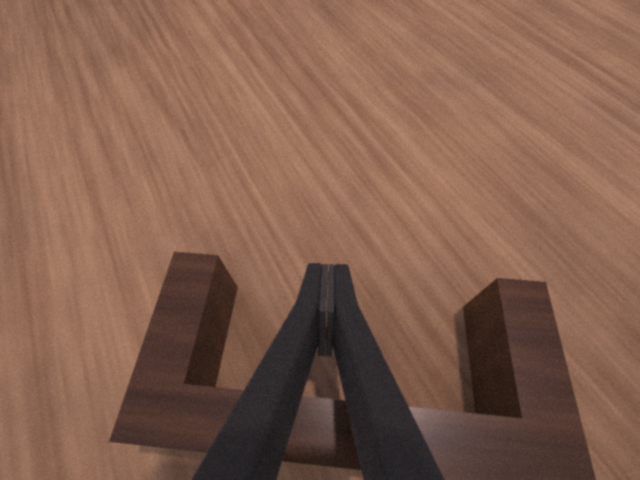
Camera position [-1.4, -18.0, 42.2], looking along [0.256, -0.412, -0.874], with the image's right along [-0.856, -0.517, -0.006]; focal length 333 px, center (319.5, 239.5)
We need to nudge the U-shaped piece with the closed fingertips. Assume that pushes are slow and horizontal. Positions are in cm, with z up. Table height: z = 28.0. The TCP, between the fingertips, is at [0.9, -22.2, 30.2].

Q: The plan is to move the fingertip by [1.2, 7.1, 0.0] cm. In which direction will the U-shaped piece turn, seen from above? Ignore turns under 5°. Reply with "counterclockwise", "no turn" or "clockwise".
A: counterclockwise
